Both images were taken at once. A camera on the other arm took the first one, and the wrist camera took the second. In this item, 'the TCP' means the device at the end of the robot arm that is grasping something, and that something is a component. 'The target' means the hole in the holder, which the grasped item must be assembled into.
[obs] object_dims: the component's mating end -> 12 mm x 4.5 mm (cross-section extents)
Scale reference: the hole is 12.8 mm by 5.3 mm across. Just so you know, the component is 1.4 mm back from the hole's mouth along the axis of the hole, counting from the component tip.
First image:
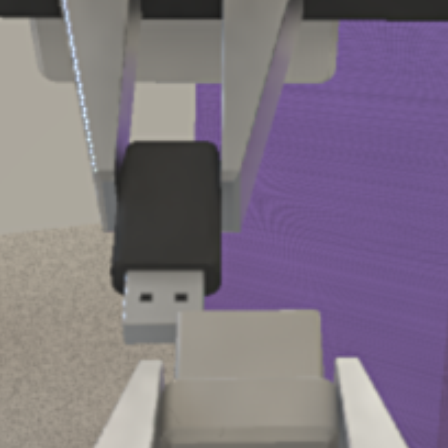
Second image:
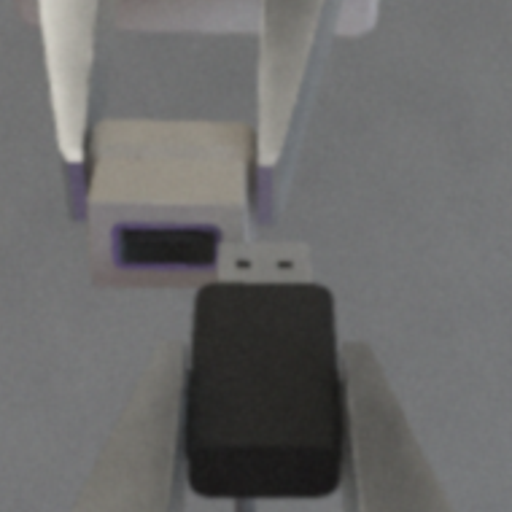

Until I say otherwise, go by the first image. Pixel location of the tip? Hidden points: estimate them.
(163, 334)
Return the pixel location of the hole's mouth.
(249, 338)
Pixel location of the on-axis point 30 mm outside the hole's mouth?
(247, 203)
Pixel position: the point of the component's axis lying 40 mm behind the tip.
(171, 171)
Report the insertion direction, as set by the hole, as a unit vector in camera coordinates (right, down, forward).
[0.03, 0.78, -0.62]
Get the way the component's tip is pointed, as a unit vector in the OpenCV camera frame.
[0.04, 0.75, -0.66]
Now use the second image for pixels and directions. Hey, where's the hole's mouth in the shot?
(167, 246)
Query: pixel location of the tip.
(264, 256)
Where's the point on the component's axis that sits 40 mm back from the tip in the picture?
(264, 449)
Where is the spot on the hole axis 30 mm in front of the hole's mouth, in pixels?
(151, 371)
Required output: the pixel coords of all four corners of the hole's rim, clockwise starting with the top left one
(117, 228), (215, 229), (215, 265), (119, 263)
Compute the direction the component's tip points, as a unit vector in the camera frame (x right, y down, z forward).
[-0.03, -0.62, 0.79]
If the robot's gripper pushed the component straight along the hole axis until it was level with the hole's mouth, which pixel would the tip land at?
(264, 251)
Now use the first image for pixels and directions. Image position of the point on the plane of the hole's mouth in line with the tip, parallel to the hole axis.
(162, 341)
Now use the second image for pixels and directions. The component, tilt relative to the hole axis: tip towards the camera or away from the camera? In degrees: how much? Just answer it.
towards, 3°
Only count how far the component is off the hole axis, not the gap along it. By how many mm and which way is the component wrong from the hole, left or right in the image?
12.9 mm right
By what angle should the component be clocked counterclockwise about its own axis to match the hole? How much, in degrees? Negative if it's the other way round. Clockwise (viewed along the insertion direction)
-1
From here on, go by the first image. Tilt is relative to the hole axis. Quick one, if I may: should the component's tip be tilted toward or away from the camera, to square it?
Away
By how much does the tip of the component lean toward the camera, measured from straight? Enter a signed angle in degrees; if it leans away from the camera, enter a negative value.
3°
